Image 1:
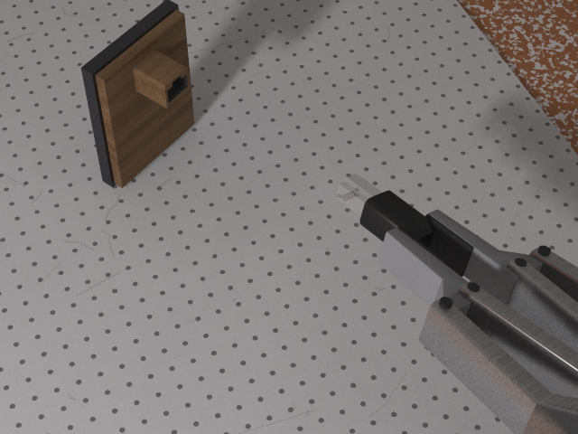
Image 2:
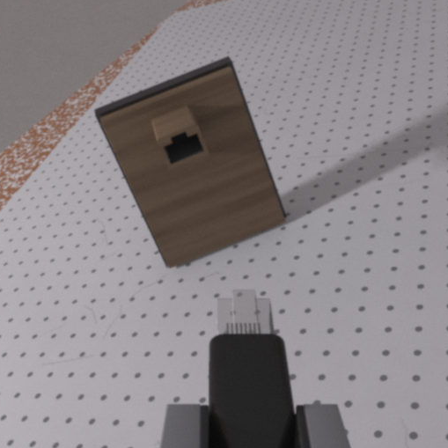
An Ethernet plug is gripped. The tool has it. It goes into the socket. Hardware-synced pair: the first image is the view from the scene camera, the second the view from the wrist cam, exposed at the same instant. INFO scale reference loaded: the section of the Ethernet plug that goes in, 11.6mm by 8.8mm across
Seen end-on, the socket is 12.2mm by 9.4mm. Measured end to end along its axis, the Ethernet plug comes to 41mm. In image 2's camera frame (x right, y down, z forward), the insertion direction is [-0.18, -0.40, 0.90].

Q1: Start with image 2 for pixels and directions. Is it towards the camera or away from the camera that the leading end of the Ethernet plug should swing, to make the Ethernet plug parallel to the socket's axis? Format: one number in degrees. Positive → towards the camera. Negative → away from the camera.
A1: +3

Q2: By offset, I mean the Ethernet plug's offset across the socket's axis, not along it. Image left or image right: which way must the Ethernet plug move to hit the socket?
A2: Image left

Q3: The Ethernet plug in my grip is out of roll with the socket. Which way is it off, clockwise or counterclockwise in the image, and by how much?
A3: Clockwise, by 19°.

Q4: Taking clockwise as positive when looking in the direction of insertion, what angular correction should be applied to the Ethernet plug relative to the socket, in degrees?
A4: -19°

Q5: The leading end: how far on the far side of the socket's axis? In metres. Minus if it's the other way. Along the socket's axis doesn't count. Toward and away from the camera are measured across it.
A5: -0.0002

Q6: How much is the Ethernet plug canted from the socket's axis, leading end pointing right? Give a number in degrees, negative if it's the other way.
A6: +10

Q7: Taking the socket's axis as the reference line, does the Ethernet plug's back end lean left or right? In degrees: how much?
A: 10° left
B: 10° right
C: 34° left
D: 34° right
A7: A
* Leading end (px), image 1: [347, 186]
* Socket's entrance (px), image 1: [177, 88]
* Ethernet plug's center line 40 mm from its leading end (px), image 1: [422, 242]
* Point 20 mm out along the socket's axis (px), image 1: [214, 110]
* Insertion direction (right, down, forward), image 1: [-0.79, -0.48, 0.38]
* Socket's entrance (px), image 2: [183, 148]
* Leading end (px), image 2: [243, 309]
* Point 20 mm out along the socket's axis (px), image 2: [193, 175]
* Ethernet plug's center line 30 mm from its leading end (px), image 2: [250, 415]
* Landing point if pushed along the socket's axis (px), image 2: [185, 147]
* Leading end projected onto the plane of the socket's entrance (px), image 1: [178, 87]

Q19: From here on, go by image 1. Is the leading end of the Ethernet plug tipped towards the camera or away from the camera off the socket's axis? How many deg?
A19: Away, 9°

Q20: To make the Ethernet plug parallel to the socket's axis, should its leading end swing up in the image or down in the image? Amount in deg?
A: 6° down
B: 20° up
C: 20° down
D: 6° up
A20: A
